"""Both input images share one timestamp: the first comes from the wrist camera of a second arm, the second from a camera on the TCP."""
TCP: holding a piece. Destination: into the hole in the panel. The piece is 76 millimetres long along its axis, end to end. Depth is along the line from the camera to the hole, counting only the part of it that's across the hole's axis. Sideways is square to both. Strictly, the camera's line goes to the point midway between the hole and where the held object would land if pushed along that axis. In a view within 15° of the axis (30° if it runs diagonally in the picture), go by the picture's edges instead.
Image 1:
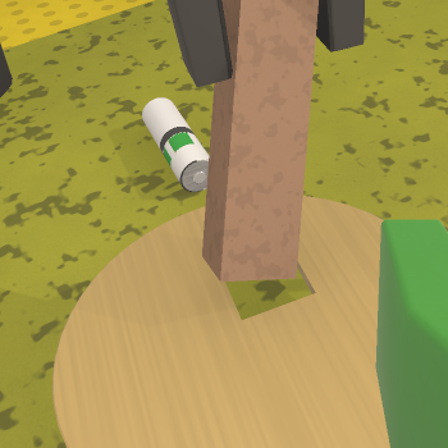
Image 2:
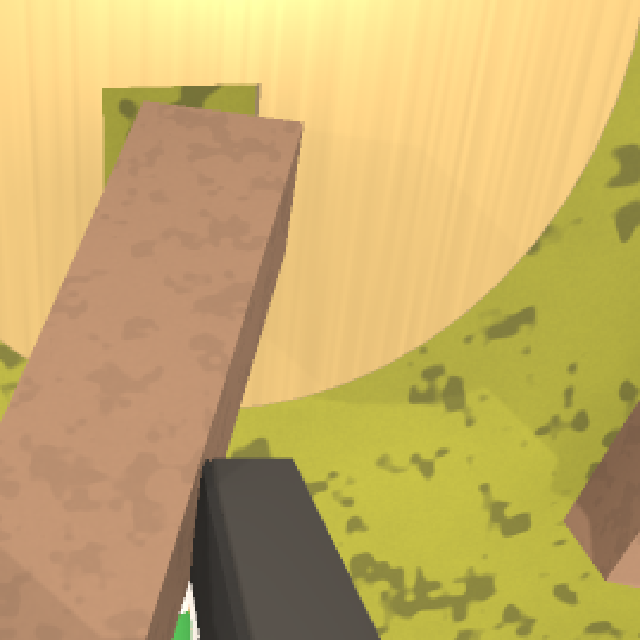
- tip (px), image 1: (247, 266)
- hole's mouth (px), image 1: (265, 279)
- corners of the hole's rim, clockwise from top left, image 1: (218, 266), (287, 243), (315, 292), (241, 320)
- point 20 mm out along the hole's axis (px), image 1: (257, 223)
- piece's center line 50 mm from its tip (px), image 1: (262, 75)
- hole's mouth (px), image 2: (179, 167)
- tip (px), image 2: (217, 180)
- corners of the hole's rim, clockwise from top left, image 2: (102, 88), (261, 83), (249, 240), (104, 244)
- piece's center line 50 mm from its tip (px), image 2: (108, 482)
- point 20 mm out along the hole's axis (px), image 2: (194, 214)
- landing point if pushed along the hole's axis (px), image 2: (211, 165)
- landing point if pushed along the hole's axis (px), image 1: (250, 285)
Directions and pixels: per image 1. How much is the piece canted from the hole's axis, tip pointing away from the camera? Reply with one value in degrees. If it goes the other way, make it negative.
-25.7
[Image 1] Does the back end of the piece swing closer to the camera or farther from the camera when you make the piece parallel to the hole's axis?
closer
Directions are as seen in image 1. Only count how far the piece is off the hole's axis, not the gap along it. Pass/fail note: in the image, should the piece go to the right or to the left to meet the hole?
To the right
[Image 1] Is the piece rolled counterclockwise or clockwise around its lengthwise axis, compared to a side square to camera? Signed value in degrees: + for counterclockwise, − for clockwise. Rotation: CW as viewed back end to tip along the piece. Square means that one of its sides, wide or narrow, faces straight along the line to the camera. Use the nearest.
18.0
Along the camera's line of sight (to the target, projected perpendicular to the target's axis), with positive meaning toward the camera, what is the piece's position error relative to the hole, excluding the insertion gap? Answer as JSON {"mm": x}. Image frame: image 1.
{"mm": 1}
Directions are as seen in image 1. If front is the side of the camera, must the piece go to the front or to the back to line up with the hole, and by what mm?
To the back, 1 mm.
